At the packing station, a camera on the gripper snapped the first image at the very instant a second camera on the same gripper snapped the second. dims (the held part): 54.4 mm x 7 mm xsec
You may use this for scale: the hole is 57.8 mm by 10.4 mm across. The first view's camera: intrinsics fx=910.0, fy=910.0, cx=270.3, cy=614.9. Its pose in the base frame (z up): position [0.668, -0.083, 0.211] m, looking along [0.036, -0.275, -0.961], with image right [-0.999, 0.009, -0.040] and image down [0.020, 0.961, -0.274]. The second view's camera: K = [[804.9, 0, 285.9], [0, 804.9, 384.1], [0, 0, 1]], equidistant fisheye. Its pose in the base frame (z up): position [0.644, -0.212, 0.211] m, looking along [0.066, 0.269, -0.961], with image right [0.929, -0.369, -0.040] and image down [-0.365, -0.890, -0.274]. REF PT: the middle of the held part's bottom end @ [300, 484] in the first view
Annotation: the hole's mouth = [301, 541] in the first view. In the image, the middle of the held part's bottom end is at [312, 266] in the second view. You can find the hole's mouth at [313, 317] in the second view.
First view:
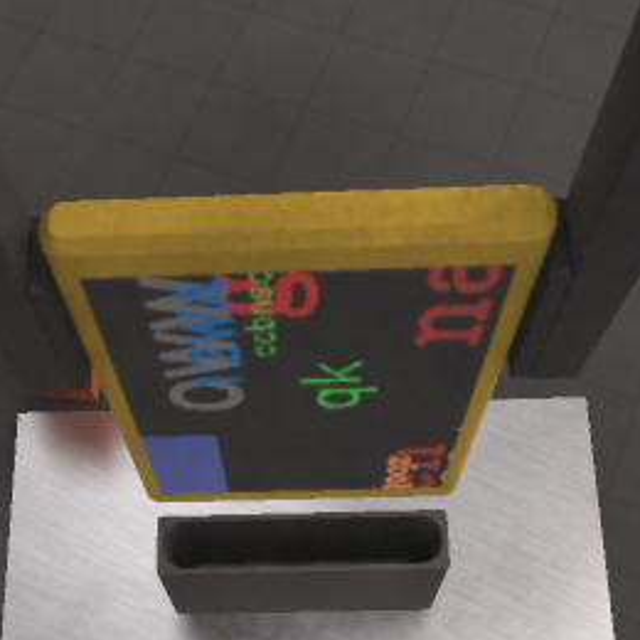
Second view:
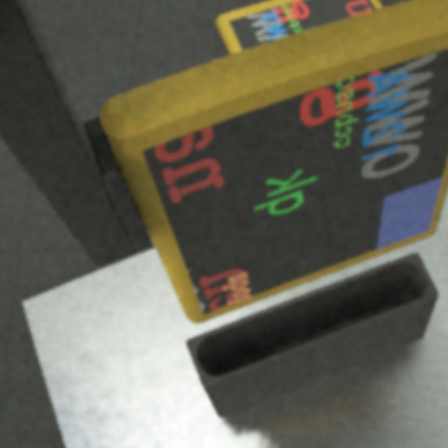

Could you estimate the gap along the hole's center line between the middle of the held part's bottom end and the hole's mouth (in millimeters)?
29.0 mm

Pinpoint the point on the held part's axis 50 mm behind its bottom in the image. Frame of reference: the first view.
[297, 316]

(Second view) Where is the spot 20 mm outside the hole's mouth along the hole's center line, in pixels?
[312, 284]

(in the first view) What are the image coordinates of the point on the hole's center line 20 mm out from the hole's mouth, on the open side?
[301, 504]

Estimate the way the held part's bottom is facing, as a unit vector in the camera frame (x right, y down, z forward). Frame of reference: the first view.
[0.04, 0.27, 0.96]

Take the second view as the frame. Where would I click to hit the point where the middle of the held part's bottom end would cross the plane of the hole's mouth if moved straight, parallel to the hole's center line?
[313, 317]

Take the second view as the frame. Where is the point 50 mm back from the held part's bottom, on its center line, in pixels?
[308, 126]

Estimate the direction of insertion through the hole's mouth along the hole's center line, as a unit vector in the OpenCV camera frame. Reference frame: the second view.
[0.04, 0.27, 0.96]

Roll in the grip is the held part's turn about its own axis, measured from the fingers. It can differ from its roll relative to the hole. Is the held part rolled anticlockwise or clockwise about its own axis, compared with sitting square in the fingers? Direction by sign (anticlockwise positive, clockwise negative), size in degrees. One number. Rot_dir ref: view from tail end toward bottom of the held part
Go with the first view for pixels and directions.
0

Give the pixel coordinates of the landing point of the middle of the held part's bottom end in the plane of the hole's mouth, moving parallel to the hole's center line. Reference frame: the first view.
[301, 541]

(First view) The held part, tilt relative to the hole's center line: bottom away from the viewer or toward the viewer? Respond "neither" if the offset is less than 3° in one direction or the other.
neither

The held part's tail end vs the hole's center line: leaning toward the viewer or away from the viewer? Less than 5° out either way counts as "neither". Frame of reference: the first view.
neither
